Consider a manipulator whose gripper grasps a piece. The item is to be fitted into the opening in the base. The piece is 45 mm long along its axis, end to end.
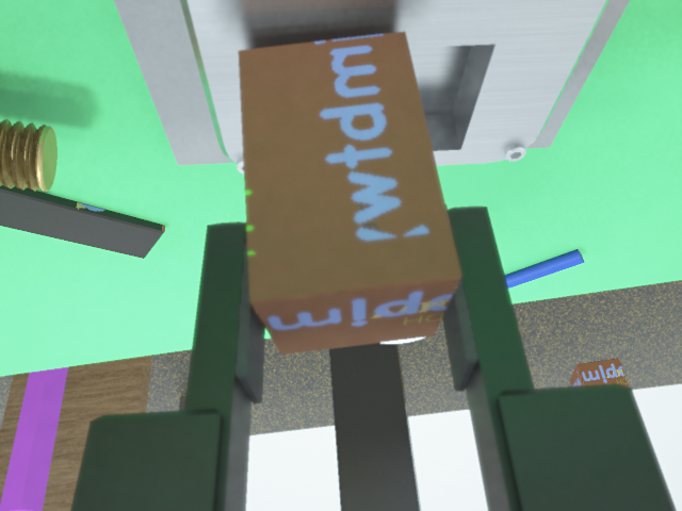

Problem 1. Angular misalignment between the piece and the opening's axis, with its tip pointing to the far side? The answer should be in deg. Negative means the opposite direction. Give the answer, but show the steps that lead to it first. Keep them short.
If it were straight, the piece would be seen about 44° from end-on
It's seen about 49° from end-on
Its rear end leans 49 - 44 = 5° to the far side, so its tip points to the near side
Answer: -5
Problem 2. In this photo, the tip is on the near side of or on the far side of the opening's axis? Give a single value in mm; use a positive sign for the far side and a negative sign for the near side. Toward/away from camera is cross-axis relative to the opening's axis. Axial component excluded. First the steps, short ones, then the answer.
Tip at [326, 97], opening at [407, 106]
Gap along the axis ≈ 2.9 mm
Pushed straight in, it lands at [325, 86]
Its miss has a component of 33.2 px to the near side
Scale that way ≈ 3.79 px/mm
Offset = 33.2 / 3.79 = 8.8 mm
Answer: -8.8
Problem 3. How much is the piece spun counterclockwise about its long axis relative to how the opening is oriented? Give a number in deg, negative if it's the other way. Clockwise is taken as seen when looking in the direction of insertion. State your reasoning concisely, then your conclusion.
Across its tip, its midline runs from [253, 105] to [399, 88]
Matched to the opening, that would run from [253, 102] to [399, 92]
So it's rolled about 4° counterclockwise
Answer: 4
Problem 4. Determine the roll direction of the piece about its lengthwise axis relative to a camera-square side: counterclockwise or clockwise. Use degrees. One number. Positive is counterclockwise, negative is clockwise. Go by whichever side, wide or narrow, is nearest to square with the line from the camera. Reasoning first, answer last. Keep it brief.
Across its tip, its midline runs from [253, 105] to [399, 88]
Square to the camera, that would run from [254, 107] to [399, 87]
So it's rolled about 2° clockwise
Answer: -2
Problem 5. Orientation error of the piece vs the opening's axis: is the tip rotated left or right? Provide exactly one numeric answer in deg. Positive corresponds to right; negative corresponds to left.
-1
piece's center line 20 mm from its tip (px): [339, 187]
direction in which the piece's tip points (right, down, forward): [-0.12, -0.90, 0.42]
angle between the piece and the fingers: 10°
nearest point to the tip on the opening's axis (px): [409, 116]
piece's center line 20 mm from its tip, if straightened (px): [334, 181]
